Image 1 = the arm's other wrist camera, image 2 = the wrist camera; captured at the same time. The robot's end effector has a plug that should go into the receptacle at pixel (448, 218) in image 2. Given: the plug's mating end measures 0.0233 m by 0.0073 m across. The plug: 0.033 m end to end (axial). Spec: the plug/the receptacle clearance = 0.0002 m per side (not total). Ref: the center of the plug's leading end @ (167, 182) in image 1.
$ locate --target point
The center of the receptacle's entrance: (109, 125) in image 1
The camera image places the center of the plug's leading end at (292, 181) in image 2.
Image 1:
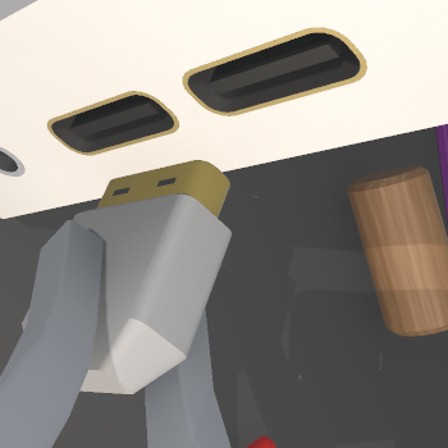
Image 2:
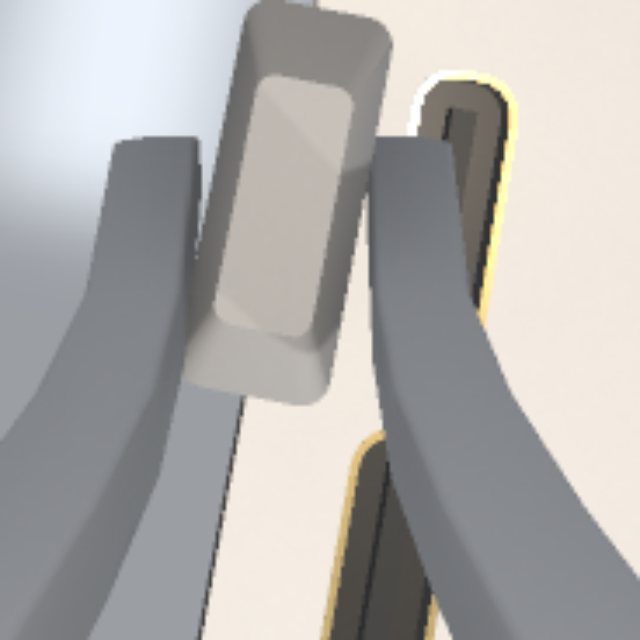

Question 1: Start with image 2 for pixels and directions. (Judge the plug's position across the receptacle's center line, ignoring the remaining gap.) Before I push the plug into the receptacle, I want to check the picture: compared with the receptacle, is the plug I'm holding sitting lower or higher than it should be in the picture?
higher
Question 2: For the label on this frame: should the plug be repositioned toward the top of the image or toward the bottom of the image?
Bottom
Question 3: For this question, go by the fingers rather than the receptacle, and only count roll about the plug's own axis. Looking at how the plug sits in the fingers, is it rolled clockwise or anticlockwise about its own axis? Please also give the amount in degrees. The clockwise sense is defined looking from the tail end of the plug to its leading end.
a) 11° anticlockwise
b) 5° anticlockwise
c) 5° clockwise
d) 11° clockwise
d
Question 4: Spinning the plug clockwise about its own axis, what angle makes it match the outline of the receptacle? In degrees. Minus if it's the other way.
-1
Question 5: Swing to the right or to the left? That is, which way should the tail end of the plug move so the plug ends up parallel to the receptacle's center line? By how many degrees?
0°
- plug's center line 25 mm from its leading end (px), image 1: (103, 329)
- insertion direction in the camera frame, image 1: [0.36, -0.77, 0.52]
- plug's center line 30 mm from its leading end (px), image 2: (285, 202)
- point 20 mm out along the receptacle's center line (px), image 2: (469, 236)
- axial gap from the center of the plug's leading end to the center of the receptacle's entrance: 0.4 mm
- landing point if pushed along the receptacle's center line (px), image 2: (292, 181)
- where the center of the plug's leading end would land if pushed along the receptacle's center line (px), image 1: (168, 180)
